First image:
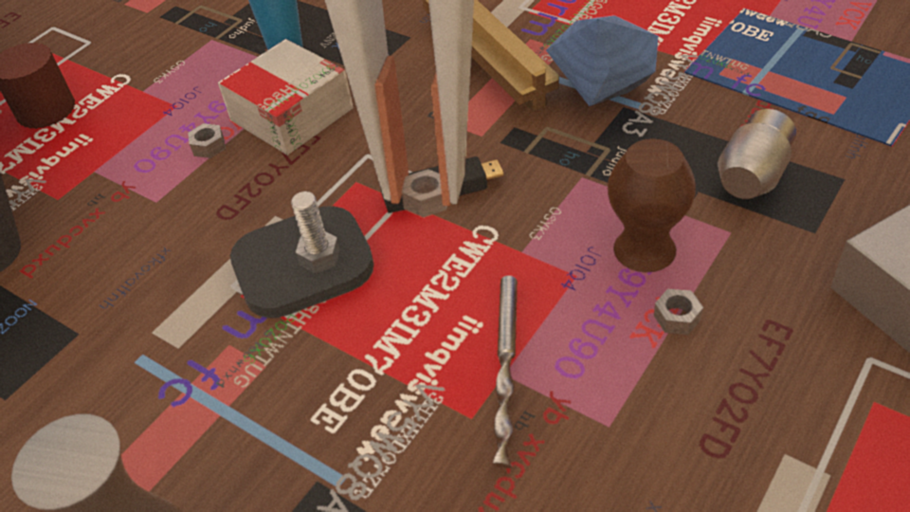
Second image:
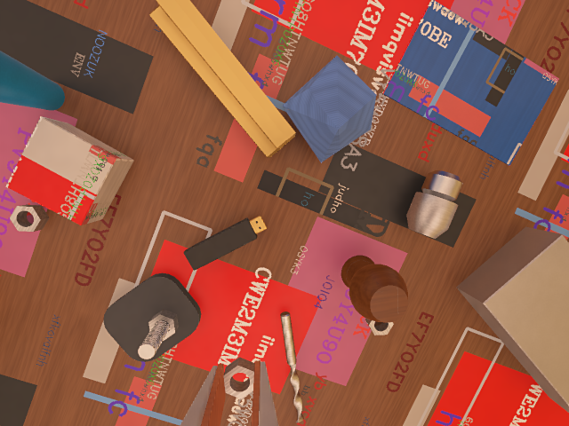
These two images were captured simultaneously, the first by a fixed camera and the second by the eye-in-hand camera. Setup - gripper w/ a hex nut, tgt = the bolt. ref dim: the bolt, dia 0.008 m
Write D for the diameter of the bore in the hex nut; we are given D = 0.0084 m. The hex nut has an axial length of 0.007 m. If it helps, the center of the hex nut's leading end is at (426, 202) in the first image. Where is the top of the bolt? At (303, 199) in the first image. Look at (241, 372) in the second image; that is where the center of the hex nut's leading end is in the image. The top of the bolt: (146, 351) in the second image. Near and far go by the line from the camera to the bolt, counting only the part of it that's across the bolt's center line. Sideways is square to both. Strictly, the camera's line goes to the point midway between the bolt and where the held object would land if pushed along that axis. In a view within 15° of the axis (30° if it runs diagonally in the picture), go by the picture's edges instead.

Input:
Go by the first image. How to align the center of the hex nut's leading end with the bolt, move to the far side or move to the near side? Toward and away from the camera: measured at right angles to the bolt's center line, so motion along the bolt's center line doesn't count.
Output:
Far side
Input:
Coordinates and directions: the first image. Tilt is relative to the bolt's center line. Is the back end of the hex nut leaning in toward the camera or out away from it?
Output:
away
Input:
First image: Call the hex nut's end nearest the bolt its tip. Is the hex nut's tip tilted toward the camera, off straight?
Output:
Yes.
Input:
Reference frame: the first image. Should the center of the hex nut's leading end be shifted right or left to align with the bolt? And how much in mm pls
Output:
37.5 mm left
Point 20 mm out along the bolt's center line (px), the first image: (289, 152)
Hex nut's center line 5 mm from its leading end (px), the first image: (425, 189)
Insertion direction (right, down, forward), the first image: [0.08, 0.67, 0.74]
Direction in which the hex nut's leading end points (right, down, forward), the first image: [0.08, 0.73, 0.68]
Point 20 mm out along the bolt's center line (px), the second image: (126, 382)
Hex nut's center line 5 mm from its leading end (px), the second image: (240, 379)
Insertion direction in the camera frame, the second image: [-0.07, -0.13, 0.99]
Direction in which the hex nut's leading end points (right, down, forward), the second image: [-0.06, -0.06, 1.00]
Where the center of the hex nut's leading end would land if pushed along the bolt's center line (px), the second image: (242, 359)
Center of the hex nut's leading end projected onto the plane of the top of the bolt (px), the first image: (430, 223)
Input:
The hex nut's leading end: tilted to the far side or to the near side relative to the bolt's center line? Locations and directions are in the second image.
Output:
Far side
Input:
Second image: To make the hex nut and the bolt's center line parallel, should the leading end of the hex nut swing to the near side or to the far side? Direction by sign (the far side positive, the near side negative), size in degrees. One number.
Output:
-3.9
